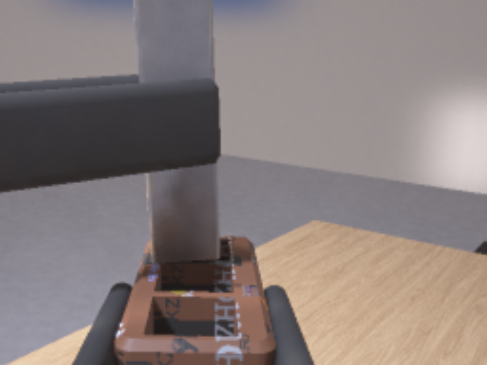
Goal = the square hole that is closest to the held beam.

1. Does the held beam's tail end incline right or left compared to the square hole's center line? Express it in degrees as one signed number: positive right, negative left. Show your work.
Tip at (184, 248)
50 mm back along its center line: (175, 80)
If it were straight, that would be at (185, 79)
The difference has a component of 10.0 px left
At about 3.59 px/mm, that's 10.0 / 3.59 = 2.8 mm
Its tail end leans asin(2.8 / 50) = 3° that way, so its tip points right
Final answer: -3

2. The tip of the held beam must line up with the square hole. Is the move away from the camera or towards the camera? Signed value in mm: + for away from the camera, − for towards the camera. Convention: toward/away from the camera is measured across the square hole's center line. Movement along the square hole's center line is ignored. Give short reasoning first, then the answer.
Tip at (184, 248), square hole at (197, 248)
Gap along the axis ≈ 1.1 mm
Pushed straight in, it lands at (184, 252)
Its miss has a component of 4.2 px towards the camera
Scale that way ≈ 1.08 px/mm
Offset = 4.2 / 1.08 = 3.9 mm
Final answer: 3.9

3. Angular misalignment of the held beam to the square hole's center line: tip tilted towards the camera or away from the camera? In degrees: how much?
Away, 2 degrees

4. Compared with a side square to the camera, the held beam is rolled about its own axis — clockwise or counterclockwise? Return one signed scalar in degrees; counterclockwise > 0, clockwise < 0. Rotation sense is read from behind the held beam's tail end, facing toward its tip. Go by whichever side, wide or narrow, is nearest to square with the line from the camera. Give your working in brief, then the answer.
Across its tip, its midline runs from (151, 251) to (217, 246)
Square to the camera, that would run from (151, 250) to (217, 247)
So it's rolled about 2° counterclockwise
Final answer: 2

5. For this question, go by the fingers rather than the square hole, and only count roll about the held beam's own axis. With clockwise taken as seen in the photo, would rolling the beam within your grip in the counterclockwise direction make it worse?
No

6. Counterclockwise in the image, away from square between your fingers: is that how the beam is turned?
No

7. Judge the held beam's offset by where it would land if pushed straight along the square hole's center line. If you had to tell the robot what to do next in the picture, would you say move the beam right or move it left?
I'd say move it right.

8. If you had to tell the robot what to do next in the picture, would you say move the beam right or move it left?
I'd say move it right.
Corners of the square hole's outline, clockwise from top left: (166, 237), (229, 238), (231, 260), (161, 259)
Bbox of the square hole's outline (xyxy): [161, 237, 231, 260]
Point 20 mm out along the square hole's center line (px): (198, 185)
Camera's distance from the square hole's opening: 18.0 cm
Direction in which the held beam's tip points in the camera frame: [0.04, 0.96, 0.29]
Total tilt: 4 degrees
